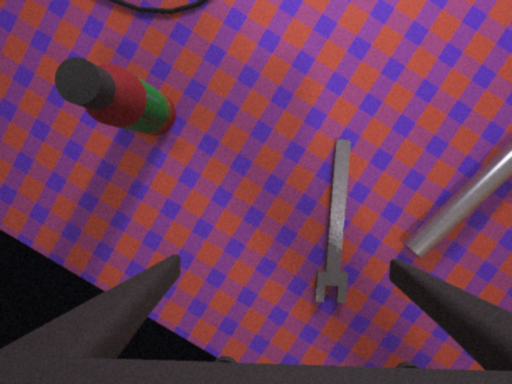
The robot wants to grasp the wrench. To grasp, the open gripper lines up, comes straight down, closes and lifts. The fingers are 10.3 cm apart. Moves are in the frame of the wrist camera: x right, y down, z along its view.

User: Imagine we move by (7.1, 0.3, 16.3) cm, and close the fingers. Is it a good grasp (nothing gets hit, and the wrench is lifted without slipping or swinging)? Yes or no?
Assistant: Yes

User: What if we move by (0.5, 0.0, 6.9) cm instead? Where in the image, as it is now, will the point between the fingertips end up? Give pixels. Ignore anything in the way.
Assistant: (281, 243)

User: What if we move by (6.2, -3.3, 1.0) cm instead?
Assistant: (399, 199)

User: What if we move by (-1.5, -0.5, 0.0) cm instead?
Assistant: (253, 257)

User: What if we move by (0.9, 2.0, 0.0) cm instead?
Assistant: (302, 307)

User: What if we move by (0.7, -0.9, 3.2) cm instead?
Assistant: (290, 239)

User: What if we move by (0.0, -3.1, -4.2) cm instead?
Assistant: (294, 209)

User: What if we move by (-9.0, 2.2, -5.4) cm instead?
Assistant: (13, 382)
